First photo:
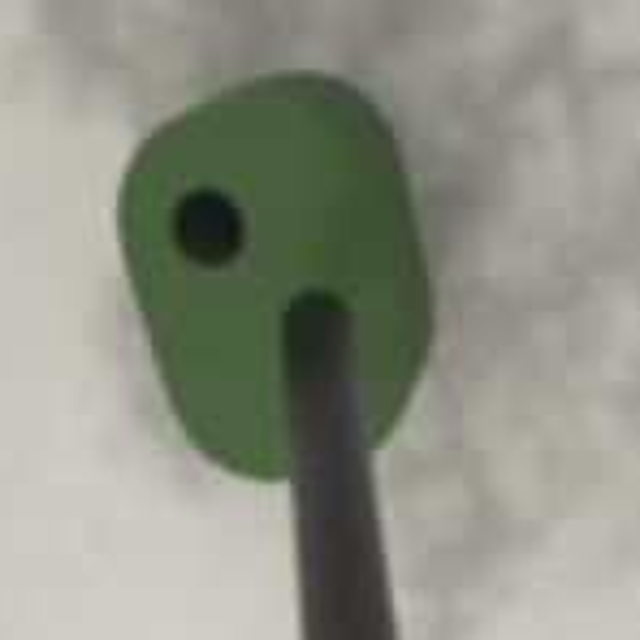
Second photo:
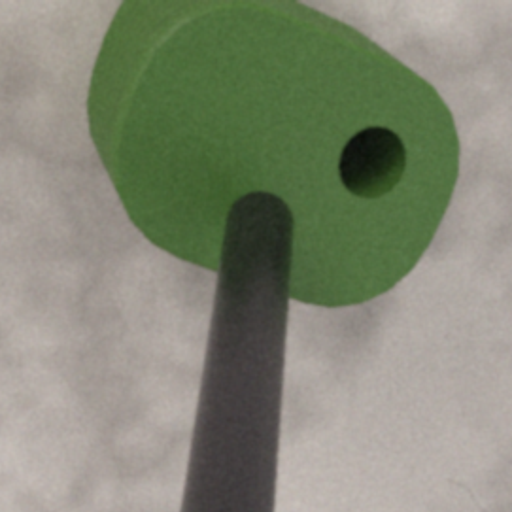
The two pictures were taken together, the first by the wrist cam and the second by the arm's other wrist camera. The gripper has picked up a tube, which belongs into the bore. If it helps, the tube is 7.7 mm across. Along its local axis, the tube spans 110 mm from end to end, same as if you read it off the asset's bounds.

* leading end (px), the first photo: (316, 325)
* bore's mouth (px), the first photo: (207, 229)
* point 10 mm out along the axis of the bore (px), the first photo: (182, 250)
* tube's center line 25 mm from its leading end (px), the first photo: (328, 441)
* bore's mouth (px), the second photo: (372, 162)
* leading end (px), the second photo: (259, 225)
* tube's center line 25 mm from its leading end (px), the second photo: (247, 330)
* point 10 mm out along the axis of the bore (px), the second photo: (399, 189)
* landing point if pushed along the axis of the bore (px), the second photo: (251, 212)
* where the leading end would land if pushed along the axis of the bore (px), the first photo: (323, 315)
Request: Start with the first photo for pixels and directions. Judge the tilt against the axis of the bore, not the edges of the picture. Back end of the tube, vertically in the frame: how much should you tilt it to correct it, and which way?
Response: 9°, up
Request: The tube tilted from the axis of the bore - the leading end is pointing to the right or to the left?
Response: left
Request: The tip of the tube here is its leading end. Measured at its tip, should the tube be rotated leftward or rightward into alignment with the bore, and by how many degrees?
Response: Rightward, 14°
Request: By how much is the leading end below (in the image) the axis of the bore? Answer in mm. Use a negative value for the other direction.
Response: 8.2
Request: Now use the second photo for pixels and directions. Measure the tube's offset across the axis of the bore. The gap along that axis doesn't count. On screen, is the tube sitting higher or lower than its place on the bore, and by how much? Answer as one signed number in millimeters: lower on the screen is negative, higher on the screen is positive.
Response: -4.6 mm
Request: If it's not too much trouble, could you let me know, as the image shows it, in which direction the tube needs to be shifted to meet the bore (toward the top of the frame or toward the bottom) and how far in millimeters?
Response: Toward the top of the frame, 4.6 mm
